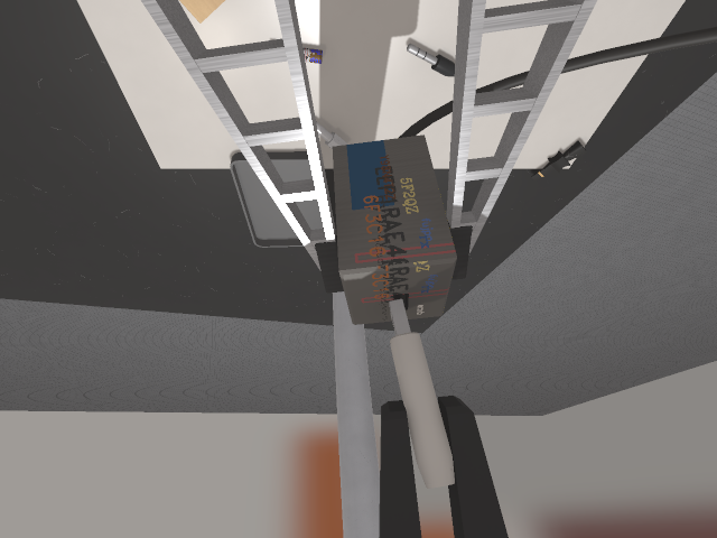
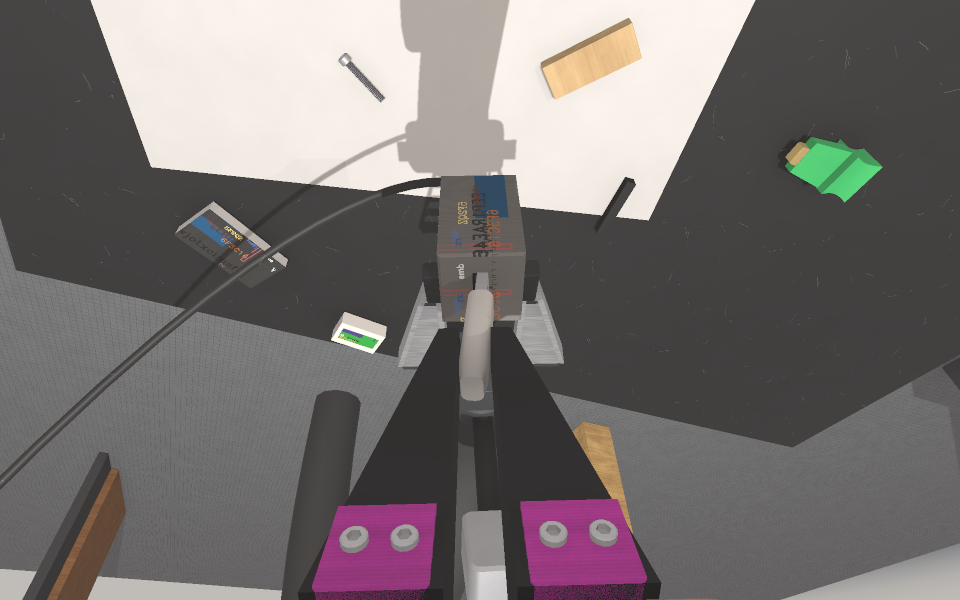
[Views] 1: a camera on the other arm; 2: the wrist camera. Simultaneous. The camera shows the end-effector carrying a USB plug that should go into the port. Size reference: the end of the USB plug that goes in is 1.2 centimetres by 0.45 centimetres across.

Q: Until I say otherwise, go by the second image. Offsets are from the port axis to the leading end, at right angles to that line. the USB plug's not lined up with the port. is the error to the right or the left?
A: to the right

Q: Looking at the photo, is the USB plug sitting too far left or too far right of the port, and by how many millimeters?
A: Too far right, 1.8 mm

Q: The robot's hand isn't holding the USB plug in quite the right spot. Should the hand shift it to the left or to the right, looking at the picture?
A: It should shift it to the left.

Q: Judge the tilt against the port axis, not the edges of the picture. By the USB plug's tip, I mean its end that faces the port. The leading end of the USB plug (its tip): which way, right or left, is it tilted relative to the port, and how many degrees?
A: Right, 5°

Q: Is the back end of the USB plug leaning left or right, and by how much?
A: Left, 5°

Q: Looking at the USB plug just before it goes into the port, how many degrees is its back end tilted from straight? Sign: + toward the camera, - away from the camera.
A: +4°

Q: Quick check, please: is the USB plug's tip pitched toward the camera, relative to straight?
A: No

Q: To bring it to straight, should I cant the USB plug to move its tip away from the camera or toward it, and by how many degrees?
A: Tip toward the camera, 4°
